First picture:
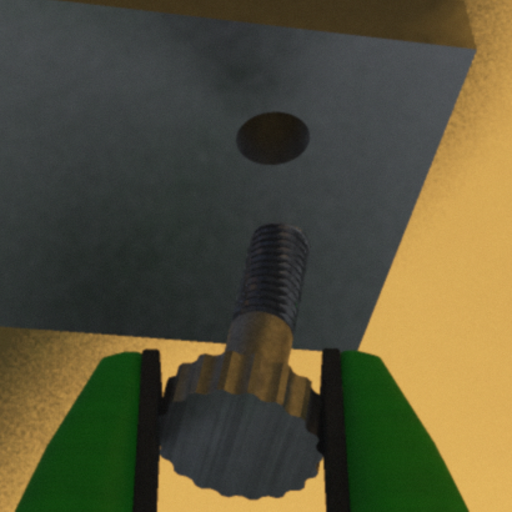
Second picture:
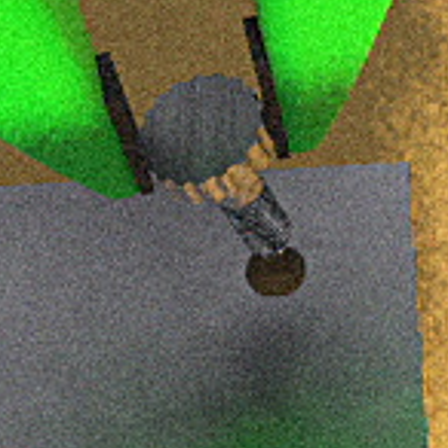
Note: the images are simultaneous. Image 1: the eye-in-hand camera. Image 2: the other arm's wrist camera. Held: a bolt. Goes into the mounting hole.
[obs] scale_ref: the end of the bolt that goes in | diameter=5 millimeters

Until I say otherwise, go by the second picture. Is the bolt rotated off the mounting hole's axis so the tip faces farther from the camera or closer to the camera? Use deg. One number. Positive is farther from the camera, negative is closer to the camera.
-3
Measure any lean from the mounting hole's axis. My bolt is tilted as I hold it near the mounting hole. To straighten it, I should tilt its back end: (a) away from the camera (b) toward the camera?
b
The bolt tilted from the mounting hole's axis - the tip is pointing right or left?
right
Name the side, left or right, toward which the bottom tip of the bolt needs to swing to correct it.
left
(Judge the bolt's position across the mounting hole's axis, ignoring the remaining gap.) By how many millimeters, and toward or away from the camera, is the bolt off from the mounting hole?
2 mm toward the camera.
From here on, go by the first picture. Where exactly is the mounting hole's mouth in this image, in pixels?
(273, 138)
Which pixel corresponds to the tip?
(280, 242)
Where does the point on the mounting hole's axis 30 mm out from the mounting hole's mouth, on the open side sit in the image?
(302, 437)
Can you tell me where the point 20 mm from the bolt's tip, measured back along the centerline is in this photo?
(238, 440)
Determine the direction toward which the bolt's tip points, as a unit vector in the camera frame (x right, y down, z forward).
[0.16, -0.60, 0.78]
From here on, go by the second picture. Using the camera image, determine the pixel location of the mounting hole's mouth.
(275, 270)
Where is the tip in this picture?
(270, 236)
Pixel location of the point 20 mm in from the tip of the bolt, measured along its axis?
(201, 131)
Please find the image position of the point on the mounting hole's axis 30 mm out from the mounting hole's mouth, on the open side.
(249, 116)
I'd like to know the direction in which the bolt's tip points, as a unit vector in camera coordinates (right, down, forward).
[0.24, 0.53, 0.81]
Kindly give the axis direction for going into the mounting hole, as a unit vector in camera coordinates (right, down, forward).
[0.01, 0.54, 0.84]
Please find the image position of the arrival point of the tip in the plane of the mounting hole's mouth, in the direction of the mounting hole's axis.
(278, 283)
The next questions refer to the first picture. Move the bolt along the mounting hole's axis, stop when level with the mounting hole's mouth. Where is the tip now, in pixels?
(272, 152)
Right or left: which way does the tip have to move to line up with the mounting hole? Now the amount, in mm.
0 mm
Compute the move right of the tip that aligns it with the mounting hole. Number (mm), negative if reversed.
0
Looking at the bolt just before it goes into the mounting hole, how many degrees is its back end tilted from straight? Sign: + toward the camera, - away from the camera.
+5°
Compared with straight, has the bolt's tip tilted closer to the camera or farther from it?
Farther from the camera.
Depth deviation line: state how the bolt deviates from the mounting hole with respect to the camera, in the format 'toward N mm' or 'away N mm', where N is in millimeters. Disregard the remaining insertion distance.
away 2 mm
